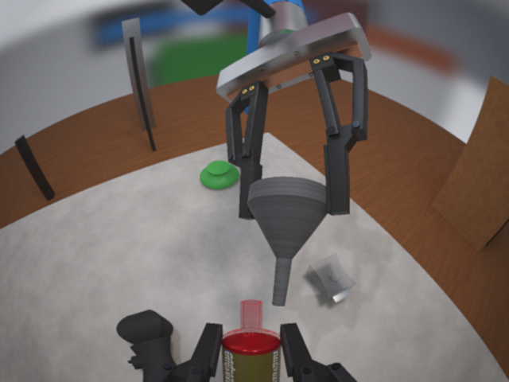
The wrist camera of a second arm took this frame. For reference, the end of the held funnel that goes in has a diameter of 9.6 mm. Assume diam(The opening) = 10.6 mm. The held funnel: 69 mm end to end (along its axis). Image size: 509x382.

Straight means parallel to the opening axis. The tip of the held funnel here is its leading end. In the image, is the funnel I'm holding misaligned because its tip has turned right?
No
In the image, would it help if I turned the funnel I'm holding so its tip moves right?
Yes
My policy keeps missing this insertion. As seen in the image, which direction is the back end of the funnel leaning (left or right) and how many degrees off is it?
Right, 7 degrees
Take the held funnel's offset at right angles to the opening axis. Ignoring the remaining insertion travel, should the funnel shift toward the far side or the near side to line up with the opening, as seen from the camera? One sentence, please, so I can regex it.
It should shift toward the far side.
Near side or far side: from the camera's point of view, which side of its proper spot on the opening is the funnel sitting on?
Near side
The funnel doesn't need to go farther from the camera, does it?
Yes, it does.
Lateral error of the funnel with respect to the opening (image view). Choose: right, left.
Right
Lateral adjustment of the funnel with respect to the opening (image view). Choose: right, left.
Left
